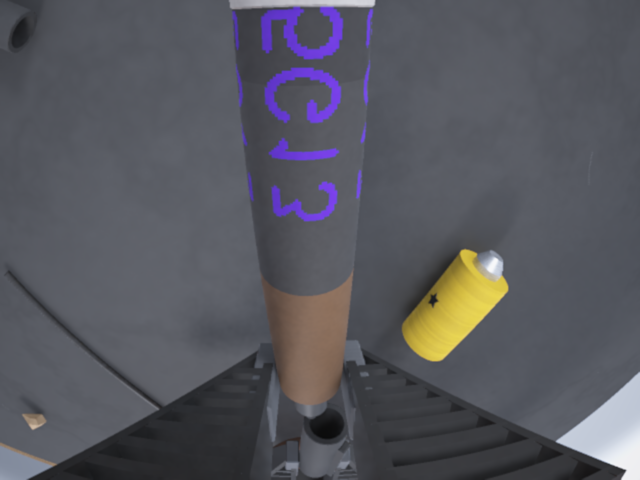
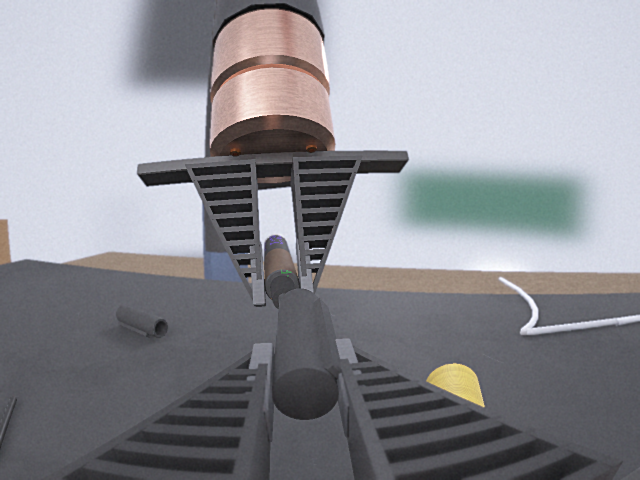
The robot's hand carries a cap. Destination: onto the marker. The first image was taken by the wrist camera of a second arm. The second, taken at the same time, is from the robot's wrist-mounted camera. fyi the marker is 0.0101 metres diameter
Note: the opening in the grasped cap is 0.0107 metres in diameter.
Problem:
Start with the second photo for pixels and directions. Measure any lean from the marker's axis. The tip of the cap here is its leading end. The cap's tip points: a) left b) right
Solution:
b

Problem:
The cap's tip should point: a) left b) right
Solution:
a

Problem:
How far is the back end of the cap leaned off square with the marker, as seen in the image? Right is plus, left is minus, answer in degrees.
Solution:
-5°

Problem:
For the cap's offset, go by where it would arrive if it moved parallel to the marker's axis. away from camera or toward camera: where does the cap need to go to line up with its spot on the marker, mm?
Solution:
away from camera, 1.1 mm

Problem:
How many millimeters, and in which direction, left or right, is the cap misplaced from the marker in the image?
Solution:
4.7 mm, right

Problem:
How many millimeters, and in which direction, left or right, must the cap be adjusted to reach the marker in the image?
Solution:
4.7 mm, left
